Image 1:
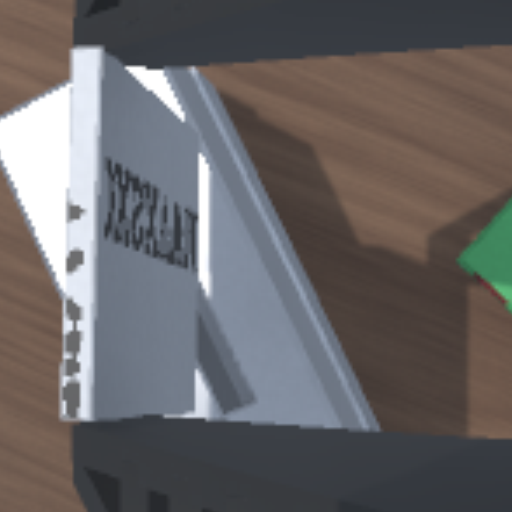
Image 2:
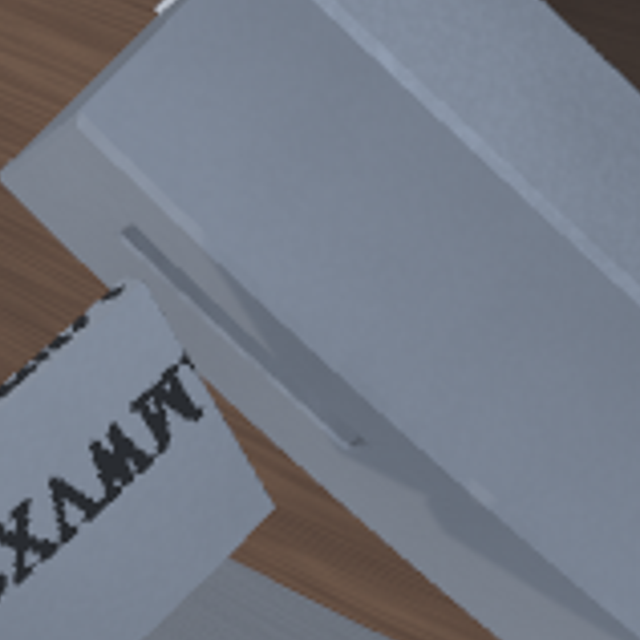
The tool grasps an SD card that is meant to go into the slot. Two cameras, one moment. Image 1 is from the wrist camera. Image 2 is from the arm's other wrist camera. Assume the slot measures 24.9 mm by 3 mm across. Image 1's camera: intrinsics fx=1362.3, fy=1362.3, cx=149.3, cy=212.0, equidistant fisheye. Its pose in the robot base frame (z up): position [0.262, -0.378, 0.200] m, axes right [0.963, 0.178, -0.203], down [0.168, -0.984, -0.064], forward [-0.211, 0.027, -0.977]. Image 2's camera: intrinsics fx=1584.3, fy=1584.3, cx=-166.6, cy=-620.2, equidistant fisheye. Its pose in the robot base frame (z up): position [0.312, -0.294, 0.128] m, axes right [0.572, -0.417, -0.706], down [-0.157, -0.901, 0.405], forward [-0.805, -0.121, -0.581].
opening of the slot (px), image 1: (179, 283)
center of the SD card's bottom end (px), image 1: (186, 272)
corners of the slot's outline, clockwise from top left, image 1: (106, 168), (135, 153), (253, 401), (223, 415)
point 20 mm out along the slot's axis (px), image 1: (131, 280)
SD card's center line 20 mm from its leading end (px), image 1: (128, 249)
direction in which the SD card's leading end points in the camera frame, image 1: [0.24, 0.13, 0.96]
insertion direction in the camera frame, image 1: [0.20, 0.06, 0.98]
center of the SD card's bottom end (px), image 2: (204, 396)
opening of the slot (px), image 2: (243, 343)
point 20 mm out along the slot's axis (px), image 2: (64, 539)
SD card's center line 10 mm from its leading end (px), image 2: (106, 490)
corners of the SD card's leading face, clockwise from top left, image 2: (126, 274), (145, 279), (276, 506), (257, 499)
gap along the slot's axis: 5.9 mm
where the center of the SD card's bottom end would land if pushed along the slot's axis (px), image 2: (254, 338)
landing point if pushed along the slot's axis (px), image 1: (198, 274)
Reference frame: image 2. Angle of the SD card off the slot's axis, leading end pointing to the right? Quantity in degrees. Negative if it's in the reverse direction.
4
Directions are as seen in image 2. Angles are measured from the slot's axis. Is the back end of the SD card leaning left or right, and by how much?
Left, 4°
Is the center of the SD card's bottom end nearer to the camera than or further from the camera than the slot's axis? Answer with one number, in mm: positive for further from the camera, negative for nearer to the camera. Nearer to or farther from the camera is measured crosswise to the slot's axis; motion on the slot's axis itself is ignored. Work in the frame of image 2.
-1.9
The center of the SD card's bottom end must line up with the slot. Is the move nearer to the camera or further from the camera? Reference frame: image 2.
further
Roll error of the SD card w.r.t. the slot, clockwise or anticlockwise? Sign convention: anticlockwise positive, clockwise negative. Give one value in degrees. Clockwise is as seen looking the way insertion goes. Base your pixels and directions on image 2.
-26
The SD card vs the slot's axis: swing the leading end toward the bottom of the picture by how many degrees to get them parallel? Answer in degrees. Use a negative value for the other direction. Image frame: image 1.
-4
